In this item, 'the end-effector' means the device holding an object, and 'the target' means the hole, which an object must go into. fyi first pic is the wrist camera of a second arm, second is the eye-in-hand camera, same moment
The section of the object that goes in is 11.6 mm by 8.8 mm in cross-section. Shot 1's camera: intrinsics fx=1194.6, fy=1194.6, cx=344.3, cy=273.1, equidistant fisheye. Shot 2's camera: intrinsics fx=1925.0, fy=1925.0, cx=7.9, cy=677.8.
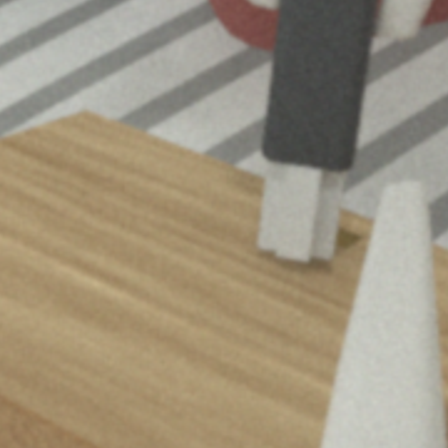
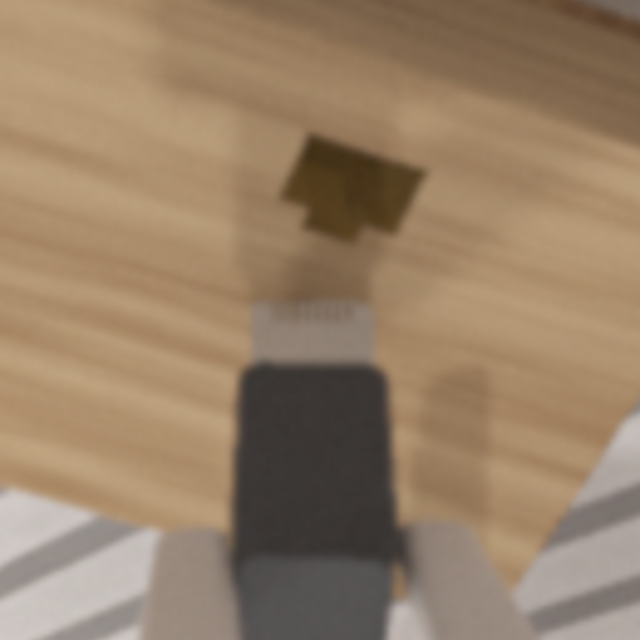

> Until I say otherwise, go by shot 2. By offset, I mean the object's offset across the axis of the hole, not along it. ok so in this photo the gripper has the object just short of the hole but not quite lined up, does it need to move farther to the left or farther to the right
farther to the right
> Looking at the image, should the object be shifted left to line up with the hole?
No
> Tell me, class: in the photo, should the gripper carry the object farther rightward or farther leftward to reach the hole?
It should carry it farther rightward.
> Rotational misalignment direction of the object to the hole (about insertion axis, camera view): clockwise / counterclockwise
counterclockwise
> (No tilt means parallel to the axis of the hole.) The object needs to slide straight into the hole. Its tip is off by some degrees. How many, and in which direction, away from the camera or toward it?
3.4 degrees, away from the camera.
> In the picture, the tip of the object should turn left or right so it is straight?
left
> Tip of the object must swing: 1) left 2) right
1
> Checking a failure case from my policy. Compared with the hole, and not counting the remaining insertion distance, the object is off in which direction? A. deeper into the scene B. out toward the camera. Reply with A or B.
A
